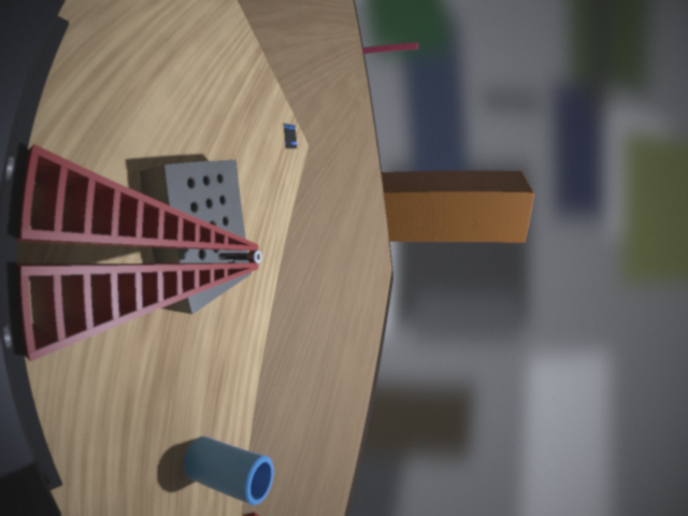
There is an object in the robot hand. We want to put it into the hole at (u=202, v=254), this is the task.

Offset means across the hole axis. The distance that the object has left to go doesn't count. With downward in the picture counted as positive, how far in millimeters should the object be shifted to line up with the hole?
-0.9 mm
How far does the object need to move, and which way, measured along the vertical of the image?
0.9 mm toward the top
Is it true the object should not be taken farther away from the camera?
No
